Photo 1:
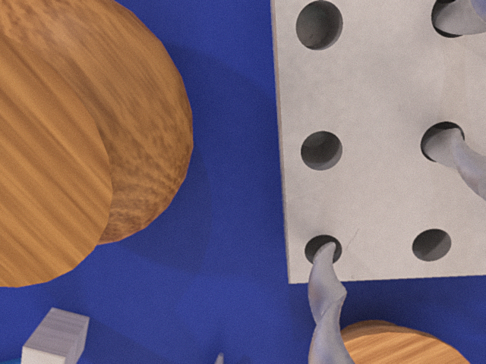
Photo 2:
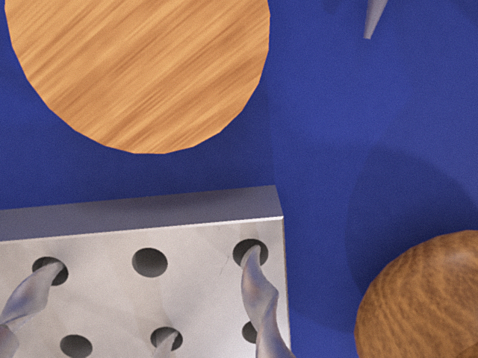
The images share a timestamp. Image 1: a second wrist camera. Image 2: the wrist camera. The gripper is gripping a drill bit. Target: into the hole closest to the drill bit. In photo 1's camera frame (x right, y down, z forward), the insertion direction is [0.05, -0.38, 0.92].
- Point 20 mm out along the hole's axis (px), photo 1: (332, 285)
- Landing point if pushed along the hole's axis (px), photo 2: (250, 254)
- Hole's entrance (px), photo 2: (250, 254)
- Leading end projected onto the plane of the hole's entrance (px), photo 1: (323, 250)
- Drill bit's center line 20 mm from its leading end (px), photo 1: (326, 289)
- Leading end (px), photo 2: (250, 257)
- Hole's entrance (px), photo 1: (323, 250)
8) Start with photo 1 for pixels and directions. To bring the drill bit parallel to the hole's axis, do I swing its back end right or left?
Right
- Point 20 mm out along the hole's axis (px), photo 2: (253, 289)
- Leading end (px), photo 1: (324, 253)
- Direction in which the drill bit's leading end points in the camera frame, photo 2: [-0.12, -0.37, 0.92]
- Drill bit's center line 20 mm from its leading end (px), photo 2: (259, 292)
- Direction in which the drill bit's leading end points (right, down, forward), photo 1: [0.15, -0.38, 0.91]
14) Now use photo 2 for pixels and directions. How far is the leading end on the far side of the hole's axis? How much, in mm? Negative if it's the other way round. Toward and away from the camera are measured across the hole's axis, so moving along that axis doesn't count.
0
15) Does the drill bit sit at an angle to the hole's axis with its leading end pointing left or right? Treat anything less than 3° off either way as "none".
Left
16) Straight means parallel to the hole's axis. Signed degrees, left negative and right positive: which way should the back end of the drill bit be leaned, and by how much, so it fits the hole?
-6°
